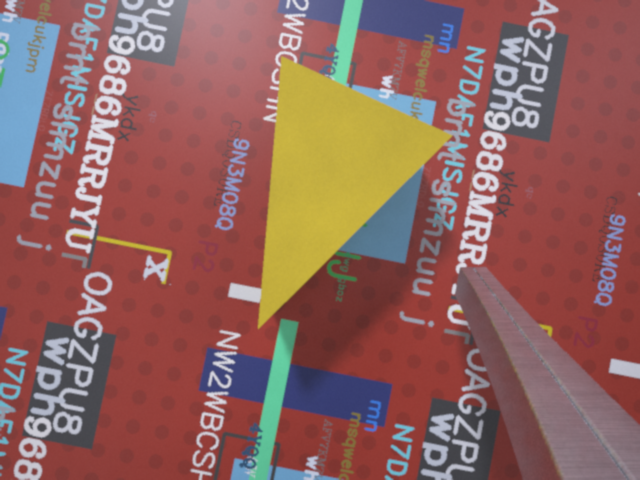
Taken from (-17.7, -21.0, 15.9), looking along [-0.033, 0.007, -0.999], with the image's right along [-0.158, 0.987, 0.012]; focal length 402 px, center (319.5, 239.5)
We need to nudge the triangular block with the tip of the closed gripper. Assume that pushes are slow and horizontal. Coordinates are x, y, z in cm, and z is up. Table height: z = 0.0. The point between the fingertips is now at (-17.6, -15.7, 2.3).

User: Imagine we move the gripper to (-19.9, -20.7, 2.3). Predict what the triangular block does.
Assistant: It slides along with almost no turn.

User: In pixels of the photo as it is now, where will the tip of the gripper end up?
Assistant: (334, 189)

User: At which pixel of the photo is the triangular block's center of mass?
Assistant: (328, 183)
